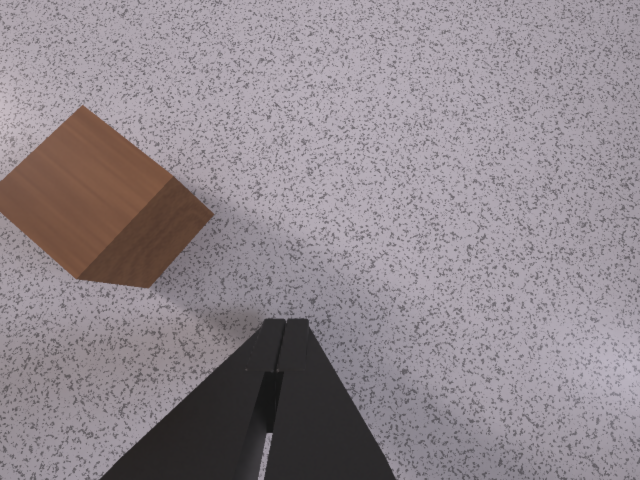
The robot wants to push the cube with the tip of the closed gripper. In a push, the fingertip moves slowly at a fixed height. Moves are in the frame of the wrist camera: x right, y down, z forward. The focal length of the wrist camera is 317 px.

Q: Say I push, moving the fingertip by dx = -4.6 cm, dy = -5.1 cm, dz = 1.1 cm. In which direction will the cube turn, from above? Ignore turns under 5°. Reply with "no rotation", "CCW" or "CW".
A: CCW
